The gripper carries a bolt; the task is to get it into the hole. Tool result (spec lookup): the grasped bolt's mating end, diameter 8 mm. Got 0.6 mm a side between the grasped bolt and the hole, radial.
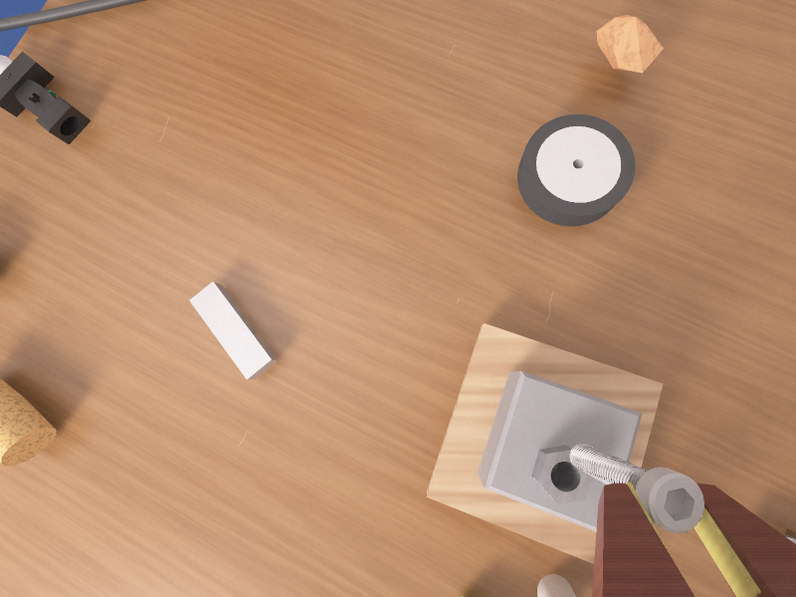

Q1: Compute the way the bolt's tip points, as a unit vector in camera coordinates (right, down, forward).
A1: [-0.07, 0.12, 0.99]

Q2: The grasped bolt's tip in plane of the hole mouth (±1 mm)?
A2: No

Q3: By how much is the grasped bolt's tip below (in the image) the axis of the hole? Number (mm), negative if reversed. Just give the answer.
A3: -7.4

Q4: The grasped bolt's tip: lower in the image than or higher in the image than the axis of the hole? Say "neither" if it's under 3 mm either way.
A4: Higher

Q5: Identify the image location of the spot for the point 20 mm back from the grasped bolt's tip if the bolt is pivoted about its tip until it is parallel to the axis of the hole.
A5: [605, 468]

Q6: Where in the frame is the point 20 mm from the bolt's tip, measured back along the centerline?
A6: [616, 473]

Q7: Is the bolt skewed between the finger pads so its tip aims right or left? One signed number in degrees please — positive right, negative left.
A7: -4

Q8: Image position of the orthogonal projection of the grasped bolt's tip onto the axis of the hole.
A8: [571, 480]

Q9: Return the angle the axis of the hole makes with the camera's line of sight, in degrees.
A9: 18

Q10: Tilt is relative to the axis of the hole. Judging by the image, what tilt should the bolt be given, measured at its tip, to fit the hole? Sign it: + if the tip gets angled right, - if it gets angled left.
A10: 9°

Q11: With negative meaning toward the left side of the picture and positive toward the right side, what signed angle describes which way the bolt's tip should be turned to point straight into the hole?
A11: +9°

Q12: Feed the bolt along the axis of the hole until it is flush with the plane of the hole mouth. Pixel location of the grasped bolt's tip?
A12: [575, 452]

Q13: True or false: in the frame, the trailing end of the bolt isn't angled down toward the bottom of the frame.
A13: False

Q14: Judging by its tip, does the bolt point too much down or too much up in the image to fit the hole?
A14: up

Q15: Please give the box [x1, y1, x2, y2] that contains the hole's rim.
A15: [550, 461, 580, 491]

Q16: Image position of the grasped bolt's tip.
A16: [581, 455]

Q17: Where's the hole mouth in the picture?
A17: [565, 476]

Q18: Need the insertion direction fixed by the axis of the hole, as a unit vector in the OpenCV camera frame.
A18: [0.09, 0.18, 0.98]
